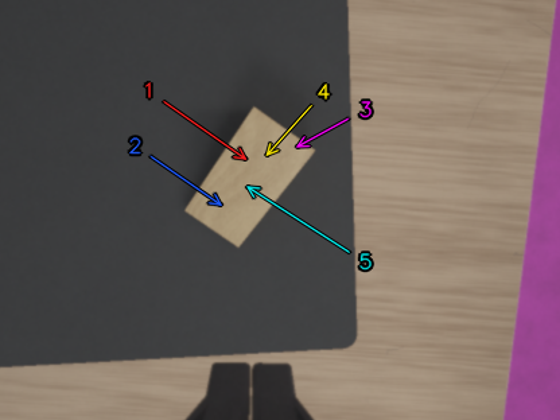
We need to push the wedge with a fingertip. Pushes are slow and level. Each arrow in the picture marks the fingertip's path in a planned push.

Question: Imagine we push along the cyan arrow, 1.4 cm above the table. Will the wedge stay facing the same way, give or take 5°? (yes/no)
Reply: no
